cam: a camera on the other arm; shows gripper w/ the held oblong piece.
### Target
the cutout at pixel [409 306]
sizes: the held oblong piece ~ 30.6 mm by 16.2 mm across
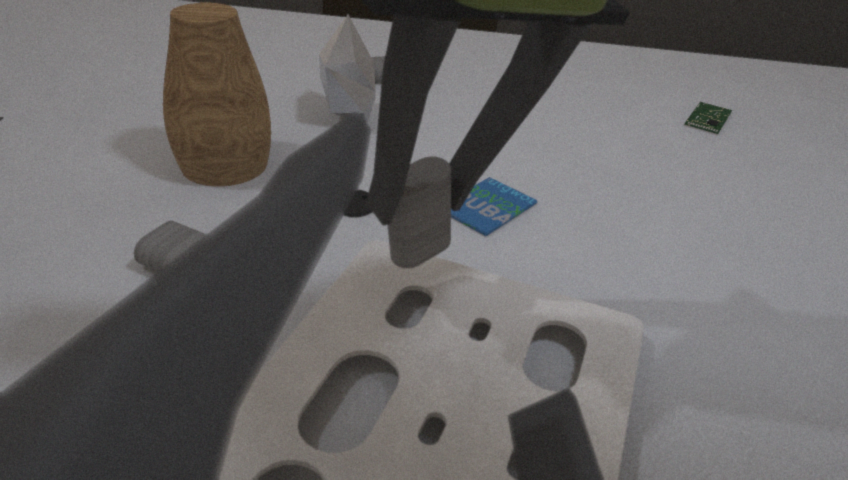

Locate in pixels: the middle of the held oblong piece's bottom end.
[420, 247]
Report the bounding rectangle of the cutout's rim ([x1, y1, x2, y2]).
[384, 285, 432, 328]
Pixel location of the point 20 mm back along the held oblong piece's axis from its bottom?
[419, 216]
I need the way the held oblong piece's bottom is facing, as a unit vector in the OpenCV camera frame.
[0.03, 0.69, 0.72]
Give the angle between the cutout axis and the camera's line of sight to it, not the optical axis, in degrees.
48
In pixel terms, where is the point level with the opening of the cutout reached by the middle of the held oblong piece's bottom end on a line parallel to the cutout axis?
[417, 289]
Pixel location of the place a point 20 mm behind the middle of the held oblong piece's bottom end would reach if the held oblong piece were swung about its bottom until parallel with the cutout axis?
[423, 211]
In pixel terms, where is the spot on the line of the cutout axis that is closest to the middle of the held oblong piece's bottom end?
[412, 264]
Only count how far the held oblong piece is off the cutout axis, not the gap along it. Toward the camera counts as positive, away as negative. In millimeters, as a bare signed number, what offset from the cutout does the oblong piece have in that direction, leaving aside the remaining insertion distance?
-12.4
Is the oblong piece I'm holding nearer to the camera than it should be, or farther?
It's farther than it should be.
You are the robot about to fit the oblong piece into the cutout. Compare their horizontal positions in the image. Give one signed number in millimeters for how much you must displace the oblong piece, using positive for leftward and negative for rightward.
+3.4 mm
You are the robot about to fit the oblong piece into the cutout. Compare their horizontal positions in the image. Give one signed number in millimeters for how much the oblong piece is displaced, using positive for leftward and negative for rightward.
-3.4 mm
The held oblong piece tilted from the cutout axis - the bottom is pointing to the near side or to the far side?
far side
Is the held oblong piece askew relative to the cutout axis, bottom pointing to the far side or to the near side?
far side
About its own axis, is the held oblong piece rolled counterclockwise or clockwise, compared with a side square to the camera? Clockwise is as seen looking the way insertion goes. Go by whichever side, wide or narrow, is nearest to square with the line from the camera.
counterclockwise
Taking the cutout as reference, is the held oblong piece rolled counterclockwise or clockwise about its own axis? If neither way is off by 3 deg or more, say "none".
clockwise
